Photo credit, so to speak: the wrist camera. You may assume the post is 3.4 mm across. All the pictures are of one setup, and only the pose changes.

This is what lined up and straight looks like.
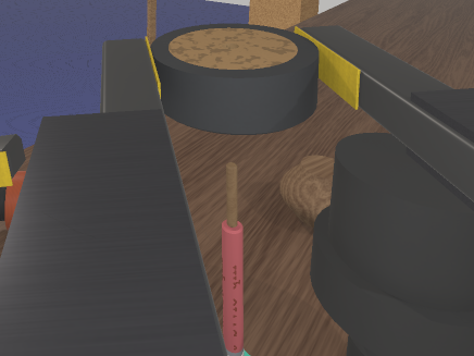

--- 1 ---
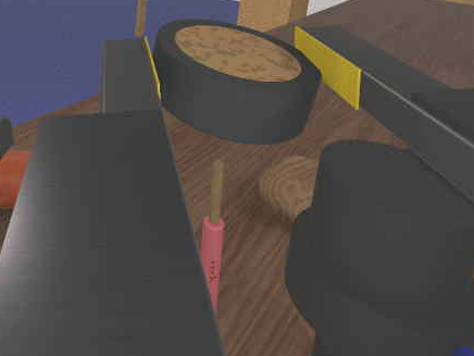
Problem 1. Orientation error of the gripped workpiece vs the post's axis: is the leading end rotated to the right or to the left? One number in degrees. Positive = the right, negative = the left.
-8.9
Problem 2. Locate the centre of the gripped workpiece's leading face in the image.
(223, 96)

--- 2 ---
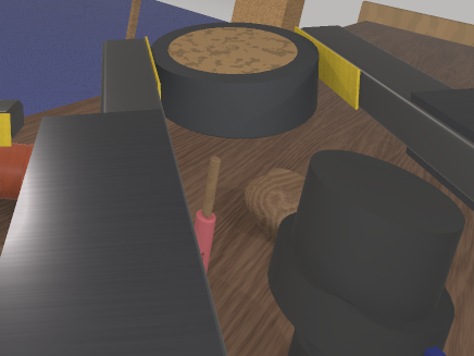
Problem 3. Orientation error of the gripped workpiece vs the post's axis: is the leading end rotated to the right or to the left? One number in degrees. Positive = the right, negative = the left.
+9.4
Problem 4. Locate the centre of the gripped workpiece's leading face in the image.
(231, 96)

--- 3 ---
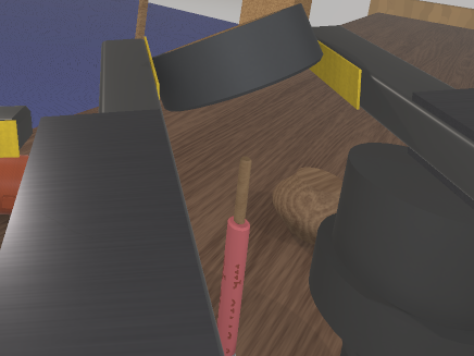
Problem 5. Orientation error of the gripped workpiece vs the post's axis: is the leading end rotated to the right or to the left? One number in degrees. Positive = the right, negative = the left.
+27.5
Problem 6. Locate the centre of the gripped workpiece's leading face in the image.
(241, 82)

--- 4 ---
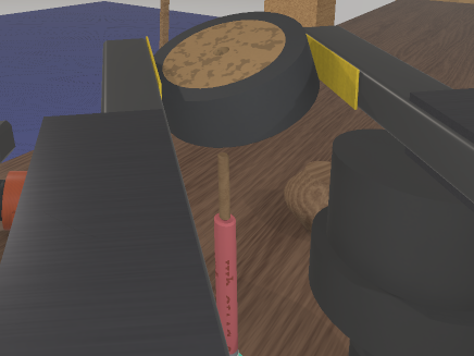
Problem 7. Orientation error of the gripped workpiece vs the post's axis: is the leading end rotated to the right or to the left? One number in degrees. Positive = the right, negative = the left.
+15.9
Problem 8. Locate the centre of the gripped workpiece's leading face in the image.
(236, 94)

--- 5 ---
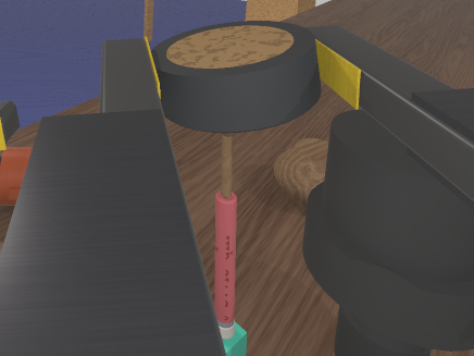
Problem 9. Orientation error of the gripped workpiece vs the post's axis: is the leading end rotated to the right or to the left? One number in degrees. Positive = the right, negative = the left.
+9.3
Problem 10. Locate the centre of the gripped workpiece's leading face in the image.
(235, 94)
